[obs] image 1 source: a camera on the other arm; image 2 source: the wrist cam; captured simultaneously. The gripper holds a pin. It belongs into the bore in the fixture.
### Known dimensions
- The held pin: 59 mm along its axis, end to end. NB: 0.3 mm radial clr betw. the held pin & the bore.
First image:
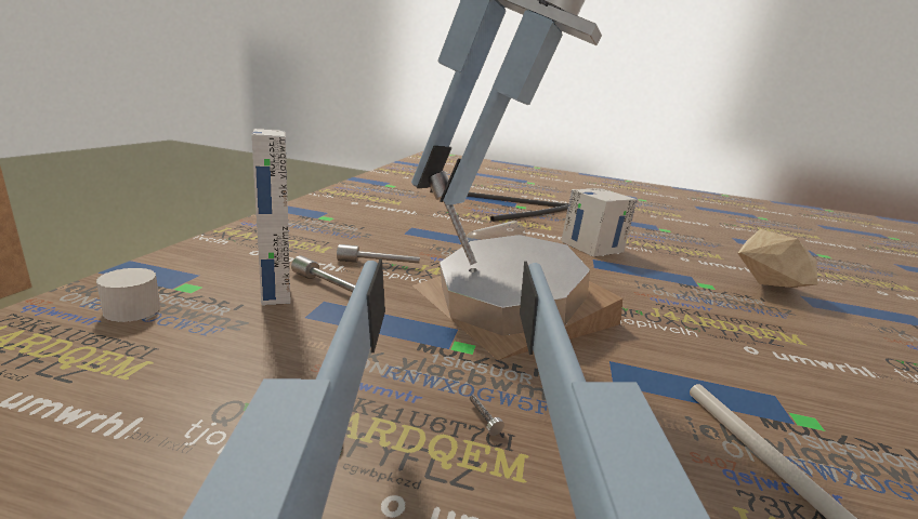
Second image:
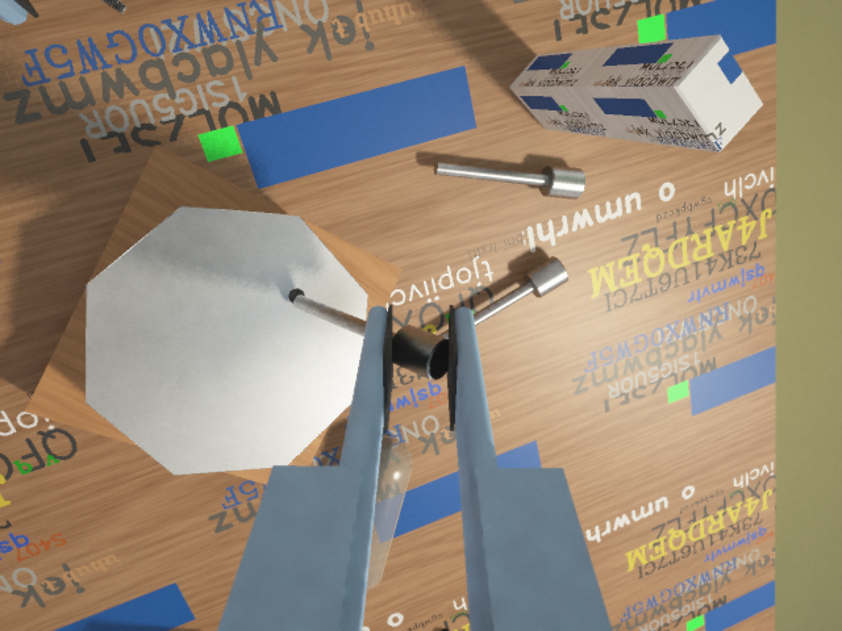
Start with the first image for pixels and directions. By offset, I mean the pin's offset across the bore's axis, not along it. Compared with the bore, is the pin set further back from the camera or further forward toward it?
Further back

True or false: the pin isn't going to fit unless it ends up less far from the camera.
True

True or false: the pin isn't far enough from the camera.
False

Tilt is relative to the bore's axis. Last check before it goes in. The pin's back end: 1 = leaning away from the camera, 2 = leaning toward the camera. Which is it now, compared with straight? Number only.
1

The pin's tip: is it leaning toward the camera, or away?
toward

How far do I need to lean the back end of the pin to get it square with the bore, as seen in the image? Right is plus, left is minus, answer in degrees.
19.7°

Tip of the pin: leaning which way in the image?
Right

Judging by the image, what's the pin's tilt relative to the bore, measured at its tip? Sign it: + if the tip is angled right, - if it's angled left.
19.7°
